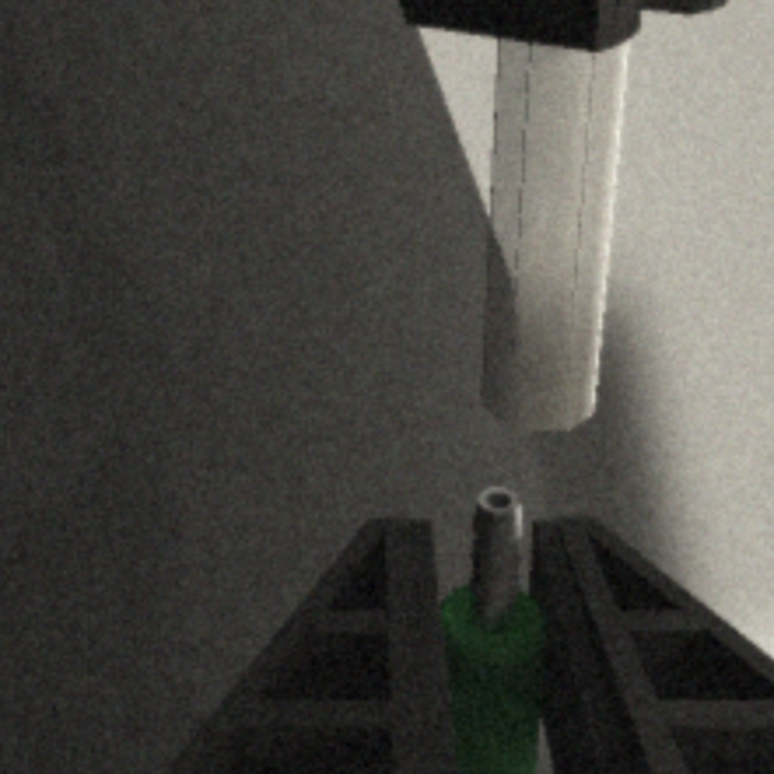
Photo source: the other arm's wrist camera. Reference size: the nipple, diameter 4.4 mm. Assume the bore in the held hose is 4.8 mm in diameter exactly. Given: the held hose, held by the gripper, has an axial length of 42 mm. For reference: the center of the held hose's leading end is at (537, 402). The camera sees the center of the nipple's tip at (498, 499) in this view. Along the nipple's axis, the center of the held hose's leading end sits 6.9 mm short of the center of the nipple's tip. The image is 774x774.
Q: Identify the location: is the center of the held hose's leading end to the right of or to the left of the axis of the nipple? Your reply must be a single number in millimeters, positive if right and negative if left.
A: +2.7
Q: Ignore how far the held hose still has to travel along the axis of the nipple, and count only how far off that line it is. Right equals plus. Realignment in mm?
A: -2.7 mm
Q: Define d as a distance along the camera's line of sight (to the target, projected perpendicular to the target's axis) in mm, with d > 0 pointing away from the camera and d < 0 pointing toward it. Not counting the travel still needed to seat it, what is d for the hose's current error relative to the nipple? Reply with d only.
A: 4.7
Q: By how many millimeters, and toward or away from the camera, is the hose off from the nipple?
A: 4.7 mm away from the camera.
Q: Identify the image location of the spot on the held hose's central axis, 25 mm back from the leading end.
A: (556, 120)
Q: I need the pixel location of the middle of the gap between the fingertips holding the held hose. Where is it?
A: (574, 14)
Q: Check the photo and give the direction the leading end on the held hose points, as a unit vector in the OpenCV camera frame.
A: [0.00, 0.93, 0.37]
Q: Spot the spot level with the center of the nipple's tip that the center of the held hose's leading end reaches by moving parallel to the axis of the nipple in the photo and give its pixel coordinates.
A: (532, 469)
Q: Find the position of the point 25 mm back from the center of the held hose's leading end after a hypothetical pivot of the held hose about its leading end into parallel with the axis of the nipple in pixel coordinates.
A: (556, 120)
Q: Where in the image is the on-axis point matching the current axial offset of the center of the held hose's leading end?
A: (502, 430)
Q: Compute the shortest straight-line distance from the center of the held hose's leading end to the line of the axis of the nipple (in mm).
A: 5.4 mm
